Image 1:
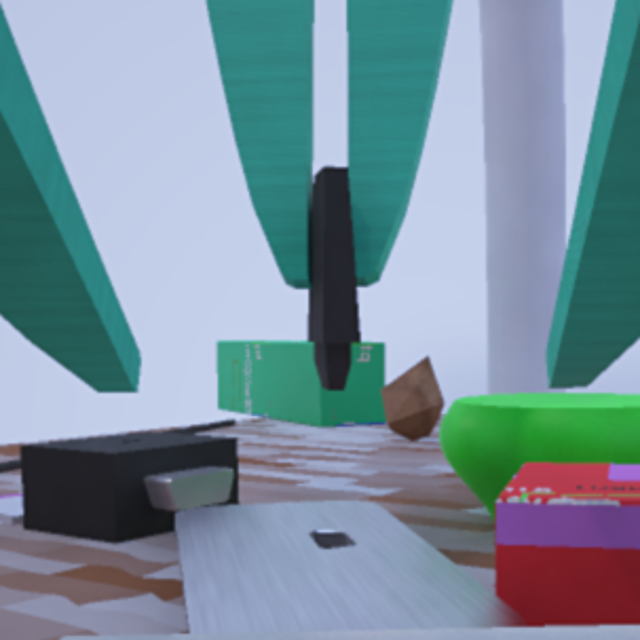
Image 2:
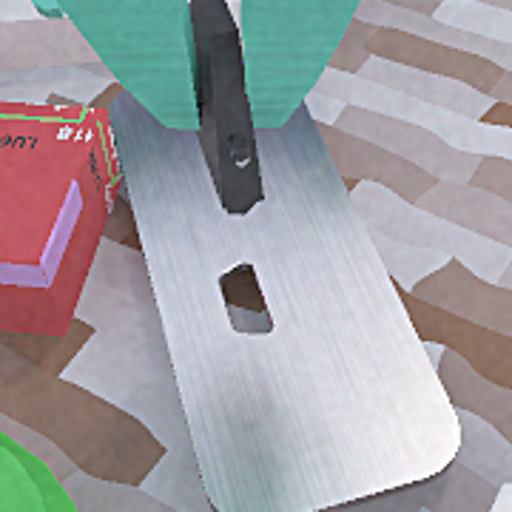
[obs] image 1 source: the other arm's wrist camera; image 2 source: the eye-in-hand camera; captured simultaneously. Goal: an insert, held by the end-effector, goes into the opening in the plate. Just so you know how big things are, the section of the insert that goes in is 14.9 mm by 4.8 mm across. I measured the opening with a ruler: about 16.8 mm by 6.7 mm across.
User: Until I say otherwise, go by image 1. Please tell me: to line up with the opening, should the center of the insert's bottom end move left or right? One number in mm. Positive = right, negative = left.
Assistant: -0.5
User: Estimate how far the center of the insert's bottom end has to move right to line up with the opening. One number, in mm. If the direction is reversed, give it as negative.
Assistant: -0.5
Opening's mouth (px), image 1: (333, 538)
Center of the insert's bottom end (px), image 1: (333, 389)
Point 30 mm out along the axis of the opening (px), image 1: (330, 369)
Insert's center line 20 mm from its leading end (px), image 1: (331, 273)
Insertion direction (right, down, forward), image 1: [0.01, 0.99, 0.10]
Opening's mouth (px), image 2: (243, 298)
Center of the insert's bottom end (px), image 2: (231, 198)
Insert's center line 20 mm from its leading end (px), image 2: (222, 104)
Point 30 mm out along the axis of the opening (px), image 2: (232, 183)
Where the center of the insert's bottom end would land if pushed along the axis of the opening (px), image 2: (241, 298)
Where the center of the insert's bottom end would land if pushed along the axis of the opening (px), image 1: (335, 538)
